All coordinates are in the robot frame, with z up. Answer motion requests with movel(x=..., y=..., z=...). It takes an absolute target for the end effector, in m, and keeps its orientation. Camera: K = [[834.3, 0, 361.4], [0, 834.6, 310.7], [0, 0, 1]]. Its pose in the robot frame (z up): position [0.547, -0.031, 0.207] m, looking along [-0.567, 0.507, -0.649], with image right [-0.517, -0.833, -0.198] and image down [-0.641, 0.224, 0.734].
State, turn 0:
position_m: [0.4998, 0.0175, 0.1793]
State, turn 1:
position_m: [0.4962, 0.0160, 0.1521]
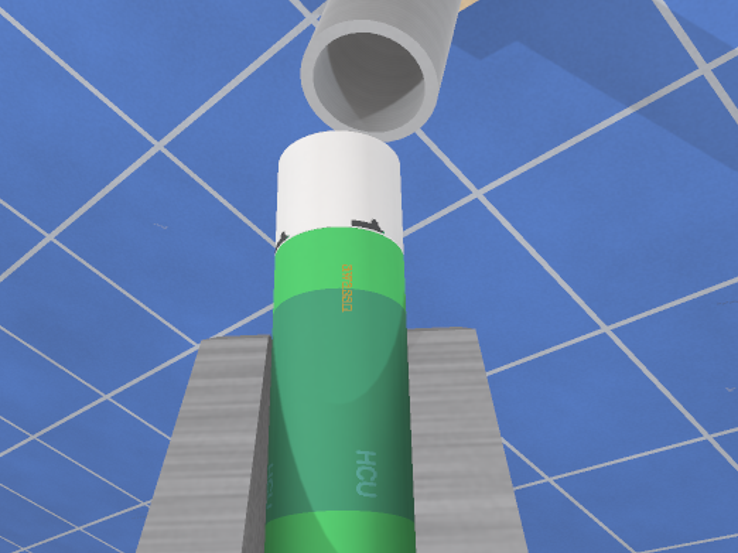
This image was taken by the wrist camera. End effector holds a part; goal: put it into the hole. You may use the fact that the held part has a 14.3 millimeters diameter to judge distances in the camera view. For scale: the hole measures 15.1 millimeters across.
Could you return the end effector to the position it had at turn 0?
movel(x=0.4998, y=0.0175, z=0.1793)
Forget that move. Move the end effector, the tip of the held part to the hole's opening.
movel(x=0.4960, y=0.0161, z=0.1346)
